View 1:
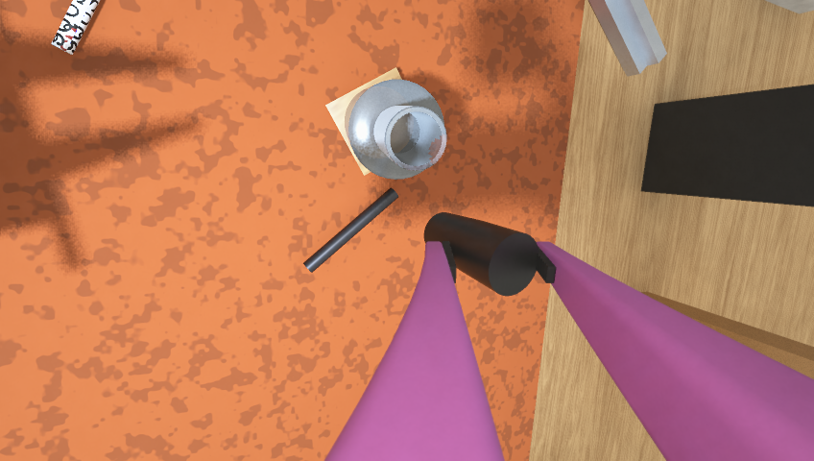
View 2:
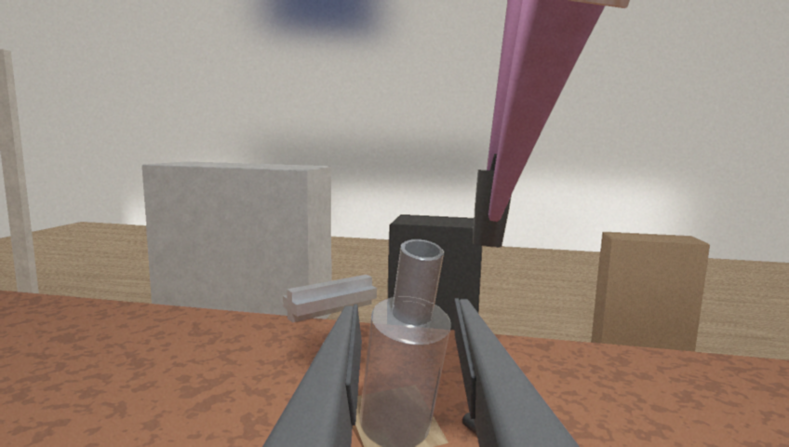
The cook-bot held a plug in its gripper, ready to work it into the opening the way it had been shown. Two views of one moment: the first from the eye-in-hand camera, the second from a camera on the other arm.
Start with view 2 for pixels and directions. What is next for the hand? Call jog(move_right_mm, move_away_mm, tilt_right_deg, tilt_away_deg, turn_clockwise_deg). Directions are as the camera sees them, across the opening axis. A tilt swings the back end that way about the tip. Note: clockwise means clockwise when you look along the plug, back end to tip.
jog(-33.6, -13.2, 4, -18, 0)
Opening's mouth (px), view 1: (416, 139)
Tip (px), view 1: (441, 232)
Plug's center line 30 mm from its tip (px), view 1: (493, 255)
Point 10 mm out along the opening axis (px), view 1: (422, 142)
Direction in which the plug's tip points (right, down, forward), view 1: [-0.47, -0.24, 0.85]
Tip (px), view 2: (487, 244)
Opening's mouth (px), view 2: (422, 249)
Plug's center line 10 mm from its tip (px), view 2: (489, 226)
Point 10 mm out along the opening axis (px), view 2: (425, 232)
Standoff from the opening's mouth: 3.5 mm
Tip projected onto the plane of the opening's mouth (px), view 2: (485, 250)
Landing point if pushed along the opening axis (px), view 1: (439, 229)
